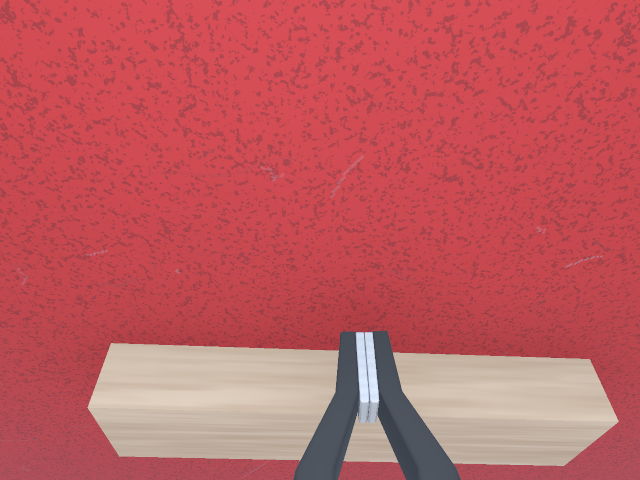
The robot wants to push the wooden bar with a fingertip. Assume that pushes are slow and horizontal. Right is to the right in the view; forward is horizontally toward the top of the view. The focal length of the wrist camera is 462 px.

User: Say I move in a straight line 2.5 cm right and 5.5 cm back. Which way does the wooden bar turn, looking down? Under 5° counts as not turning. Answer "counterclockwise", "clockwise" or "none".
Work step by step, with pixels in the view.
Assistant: The push goes from (363, 343) to (417, 419).
In the view, it goes mostly down.
The center of mass is at (351, 408).
The push's line passes right of the center of mass.
Pushing down, right of the center of mass, turns it clockwise.
Answer: clockwise
